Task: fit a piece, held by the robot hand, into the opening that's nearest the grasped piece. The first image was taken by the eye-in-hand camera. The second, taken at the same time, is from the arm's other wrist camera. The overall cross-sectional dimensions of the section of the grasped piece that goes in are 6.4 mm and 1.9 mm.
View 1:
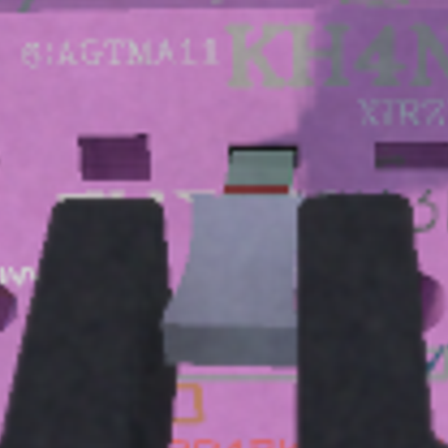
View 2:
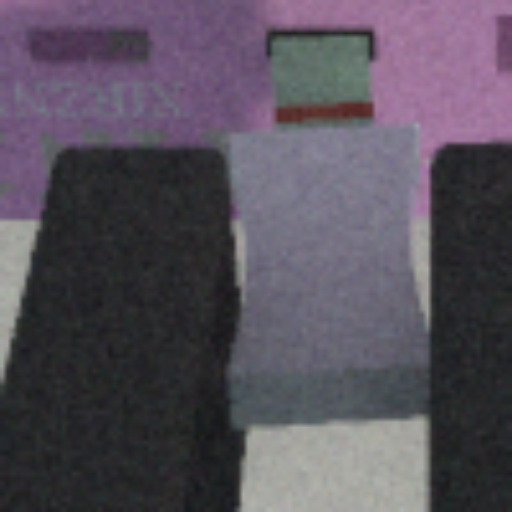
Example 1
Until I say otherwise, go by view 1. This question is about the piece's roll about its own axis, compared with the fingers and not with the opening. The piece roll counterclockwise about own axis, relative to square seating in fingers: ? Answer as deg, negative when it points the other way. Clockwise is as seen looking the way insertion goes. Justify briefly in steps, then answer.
Across its tip, its midline runs from (232, 158) to (294, 159)
Square in the fingers, that would run from (232, 158) to (294, 159)
So it's rolled about 0°
Answer: 0
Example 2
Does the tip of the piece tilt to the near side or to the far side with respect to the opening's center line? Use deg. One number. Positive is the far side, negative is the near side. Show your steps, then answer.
If it were straight, the piece would be seen about 26° from end-on
It's seen about 29° from end-on
Its tail end leans 29 - 26 = 3° to the far side, so its tip points to the near side
Answer: -3
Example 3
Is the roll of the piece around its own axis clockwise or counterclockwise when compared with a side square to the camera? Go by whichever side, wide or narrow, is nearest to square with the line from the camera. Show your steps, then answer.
Across its tip, its midline runs from (232, 158) to (294, 159)
Square to the camera, that would run from (233, 152) to (294, 164)
So it's rolled about 11° counterclockwise
Answer: counterclockwise
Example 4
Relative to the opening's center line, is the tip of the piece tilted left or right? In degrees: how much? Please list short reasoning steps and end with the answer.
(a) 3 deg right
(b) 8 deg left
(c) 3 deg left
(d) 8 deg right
Tip at (263, 158)
30 mm back along its center line: (231, 328)
If it were straight, that would be at (254, 312)
The difference has a component of 21.3 px left
At about 11.72 px/mm, that's 21.3 / 11.72 = 1.8 mm
Its tail end leans asin(1.8 / 30) = 3° that way, so its tip points right
Answer: a
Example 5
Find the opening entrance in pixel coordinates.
(263, 156)
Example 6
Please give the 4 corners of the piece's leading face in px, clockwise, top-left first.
(232, 149), (294, 150), (294, 167), (233, 166)
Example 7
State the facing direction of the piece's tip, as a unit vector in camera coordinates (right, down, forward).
[0.04, -0.57, 0.82]
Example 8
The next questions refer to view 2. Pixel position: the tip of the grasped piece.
(320, 48)
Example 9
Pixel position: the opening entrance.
(321, 45)
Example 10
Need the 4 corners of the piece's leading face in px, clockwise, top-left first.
(271, 39), (367, 34), (369, 57), (274, 62)
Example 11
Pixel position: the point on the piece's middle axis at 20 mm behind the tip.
(329, 248)
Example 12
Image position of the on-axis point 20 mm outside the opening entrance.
(308, 258)
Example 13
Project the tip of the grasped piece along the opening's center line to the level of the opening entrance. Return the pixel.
(321, 44)
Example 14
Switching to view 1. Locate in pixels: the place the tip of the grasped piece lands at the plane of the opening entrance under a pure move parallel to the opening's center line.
(263, 157)
